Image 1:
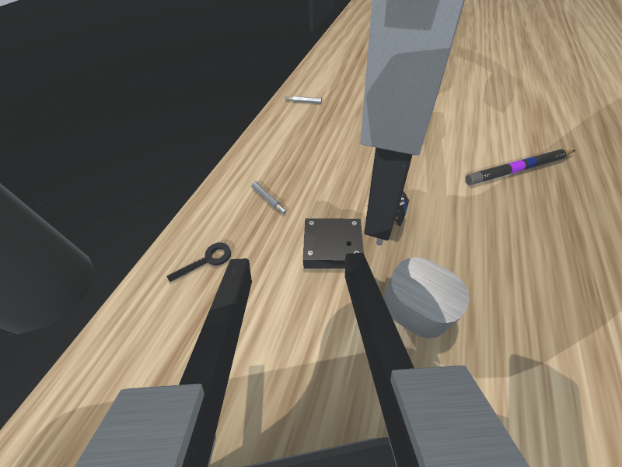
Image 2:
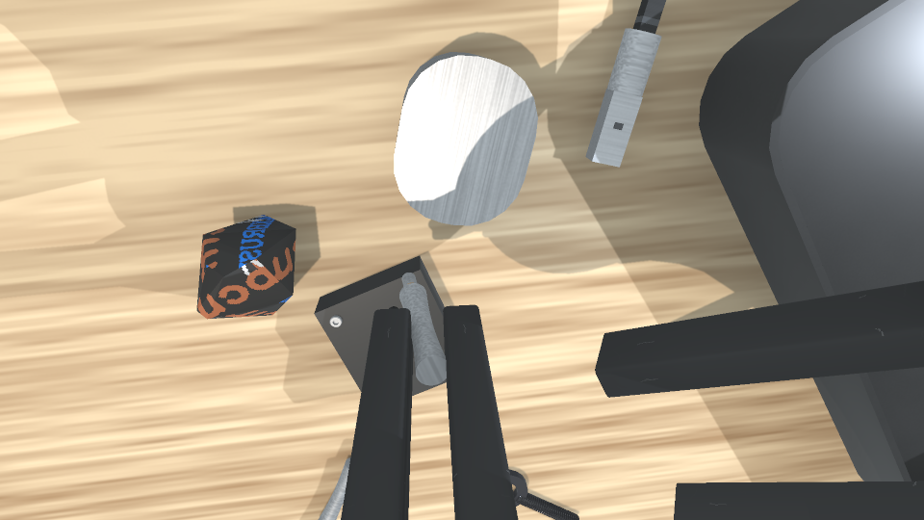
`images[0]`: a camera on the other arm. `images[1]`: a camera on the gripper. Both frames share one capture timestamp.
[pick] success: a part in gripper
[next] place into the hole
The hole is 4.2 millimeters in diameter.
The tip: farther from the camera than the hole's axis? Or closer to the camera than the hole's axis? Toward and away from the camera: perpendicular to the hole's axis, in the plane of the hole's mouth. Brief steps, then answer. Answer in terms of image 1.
Image 1: tip at [379, 243], hole at [348, 243]
Image 2: tip at [408, 278], hole at [393, 311]
Let g be the gap along the axis, d the offset away from image 1's camera, and s the offset to the right in image 1
s ≈ 21.1 mm
In image 1 it looks 2.9 mm out along the axis: 0.56 g + 0.82 d - 0.07 s = 2.9
In image 2 it looks 3.6 mm across the axis (right is positive): -0.97 d - 0.26 s = 3.6
Solving: g = 21.5 mm, d = -9.4 mm
Answer: Closer
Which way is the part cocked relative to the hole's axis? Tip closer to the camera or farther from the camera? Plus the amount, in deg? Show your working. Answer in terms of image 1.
Tip at [379, 243]
10 mm back along its center line: [380, 235]
If it were straight, that would be at [381, 234]
The difference has a component of 1.4 px closer to the camera
At about 1.24 px/mm, that's 1.4 / 1.24 = 1.1 mm
Its tail end leans asin(1.1 / 10) = 6° that way, so its tip points farther from the camera
Answer: Farther, 6°
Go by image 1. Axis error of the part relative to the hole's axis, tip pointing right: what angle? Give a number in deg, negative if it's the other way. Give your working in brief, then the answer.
Tip at [379, 243]
10 mm back along its center line: [380, 235]
If it were straight, that would be at [381, 234]
The difference has a component of 0.7 px left
At about 1.59 px/mm, that's 0.7 / 1.59 = 0.4 mm
Its tail end leans asin(0.4 / 10) = 2° that way, so its tip points right
Answer: +2
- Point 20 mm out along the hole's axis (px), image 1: [350, 227]
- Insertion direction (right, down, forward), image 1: [0.02, 0.59, 0.80]
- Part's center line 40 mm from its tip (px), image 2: [428, 354]
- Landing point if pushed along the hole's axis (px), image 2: [409, 251]
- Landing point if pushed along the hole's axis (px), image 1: [374, 259]
